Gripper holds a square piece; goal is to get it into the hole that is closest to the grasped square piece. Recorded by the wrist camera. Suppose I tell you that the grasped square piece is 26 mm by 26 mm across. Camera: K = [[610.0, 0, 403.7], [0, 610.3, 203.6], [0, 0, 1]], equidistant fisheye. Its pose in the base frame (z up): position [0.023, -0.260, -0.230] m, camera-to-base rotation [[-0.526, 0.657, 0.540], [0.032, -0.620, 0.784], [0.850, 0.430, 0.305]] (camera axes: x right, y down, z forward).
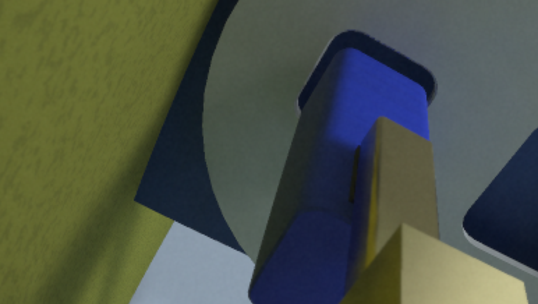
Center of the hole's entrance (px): [364, 97]
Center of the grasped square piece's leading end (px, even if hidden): [362, 106]
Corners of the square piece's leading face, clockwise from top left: [343, 43], [429, 92], [379, 163], [297, 120]
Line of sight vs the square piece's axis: 27°
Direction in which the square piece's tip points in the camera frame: [0.00, -0.58, 0.81]
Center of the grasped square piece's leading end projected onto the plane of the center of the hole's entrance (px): [362, 103]
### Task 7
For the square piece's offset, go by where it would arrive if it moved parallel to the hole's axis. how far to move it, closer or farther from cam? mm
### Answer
closer, 1.7 mm
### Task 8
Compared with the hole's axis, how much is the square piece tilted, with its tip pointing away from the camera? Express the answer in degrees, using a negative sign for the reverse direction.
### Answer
0
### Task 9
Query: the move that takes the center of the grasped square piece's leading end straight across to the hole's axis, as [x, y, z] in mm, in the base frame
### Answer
[-1.7, 0.1, -0.5]
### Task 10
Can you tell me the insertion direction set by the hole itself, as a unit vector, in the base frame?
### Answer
[0.06, 1.00, 0.00]
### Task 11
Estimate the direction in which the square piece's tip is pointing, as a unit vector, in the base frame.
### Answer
[0.06, 1.00, 0.00]
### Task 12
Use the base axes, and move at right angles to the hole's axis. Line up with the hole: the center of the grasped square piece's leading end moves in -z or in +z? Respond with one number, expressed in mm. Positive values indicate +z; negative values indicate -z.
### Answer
-0.5
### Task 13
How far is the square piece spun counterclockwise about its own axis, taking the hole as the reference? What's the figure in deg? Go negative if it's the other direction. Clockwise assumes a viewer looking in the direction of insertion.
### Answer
0
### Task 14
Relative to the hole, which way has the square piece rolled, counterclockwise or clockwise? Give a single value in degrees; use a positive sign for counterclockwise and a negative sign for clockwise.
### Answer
0
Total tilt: 0°
